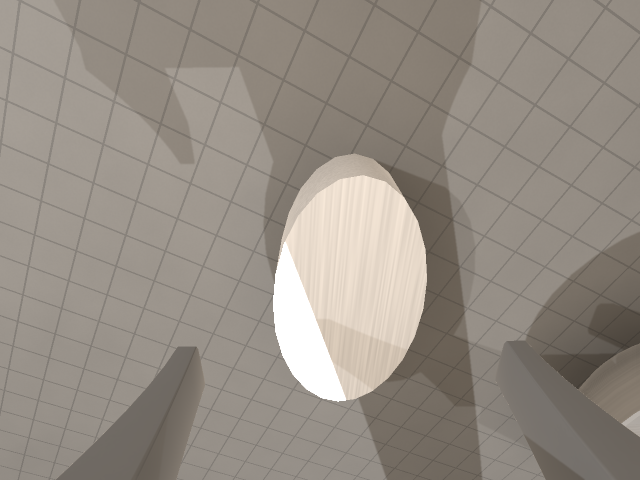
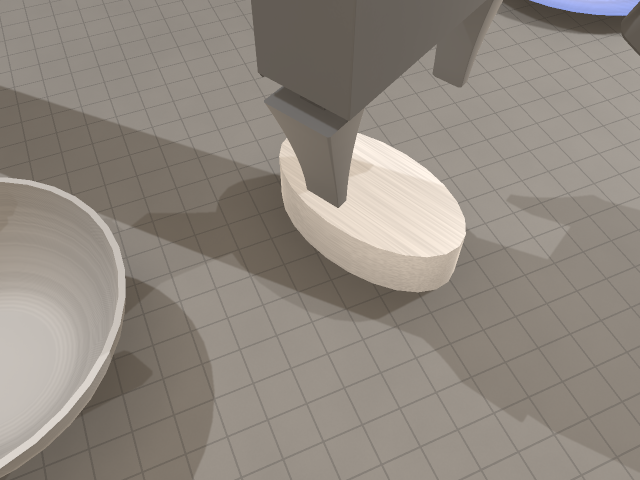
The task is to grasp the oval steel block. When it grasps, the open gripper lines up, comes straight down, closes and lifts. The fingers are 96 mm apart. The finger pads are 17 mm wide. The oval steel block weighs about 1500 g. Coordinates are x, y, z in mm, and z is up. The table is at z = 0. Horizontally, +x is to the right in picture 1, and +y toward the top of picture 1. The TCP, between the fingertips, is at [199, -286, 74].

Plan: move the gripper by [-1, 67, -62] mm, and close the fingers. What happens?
The fingers miss it, and close on air.

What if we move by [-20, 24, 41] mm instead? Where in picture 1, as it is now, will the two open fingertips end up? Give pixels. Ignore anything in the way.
[22, 432] and [514, 423]

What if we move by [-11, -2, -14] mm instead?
[182, 340] and [450, 336]

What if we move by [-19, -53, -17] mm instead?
[183, 428] and [410, 423]

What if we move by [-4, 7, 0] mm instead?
[183, 347] and [490, 342]

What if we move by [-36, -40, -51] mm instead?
[167, 349] and [364, 345]

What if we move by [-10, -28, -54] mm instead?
[218, 326] and [417, 322]

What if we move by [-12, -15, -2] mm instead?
[174, 393] and [452, 388]

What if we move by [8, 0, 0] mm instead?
[226, 365] and [524, 359]
